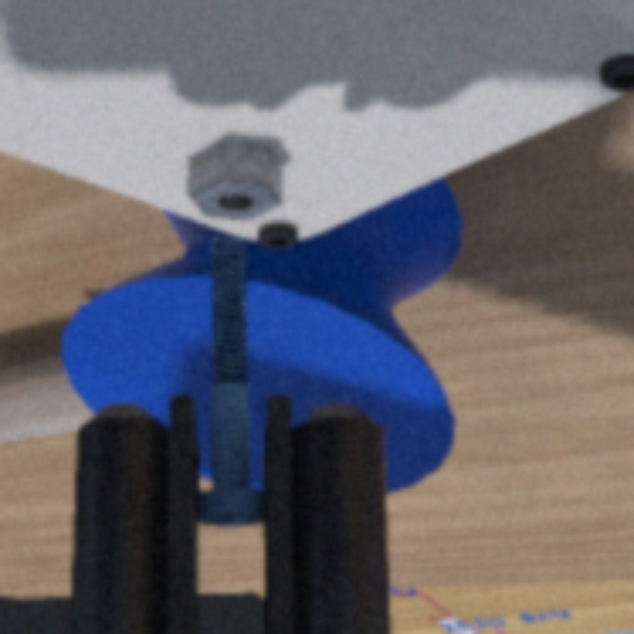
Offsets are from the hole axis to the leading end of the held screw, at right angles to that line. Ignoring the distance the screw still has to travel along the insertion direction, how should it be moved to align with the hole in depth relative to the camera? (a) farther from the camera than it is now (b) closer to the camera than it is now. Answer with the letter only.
a

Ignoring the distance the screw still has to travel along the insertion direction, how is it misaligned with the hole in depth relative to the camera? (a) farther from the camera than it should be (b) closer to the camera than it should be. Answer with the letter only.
b

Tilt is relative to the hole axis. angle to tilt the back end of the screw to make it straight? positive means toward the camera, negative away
+6°

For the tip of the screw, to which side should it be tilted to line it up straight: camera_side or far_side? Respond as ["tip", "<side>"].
["tip", "far_side"]

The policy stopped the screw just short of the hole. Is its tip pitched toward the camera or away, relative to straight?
Its tip is pitched toward the camera.
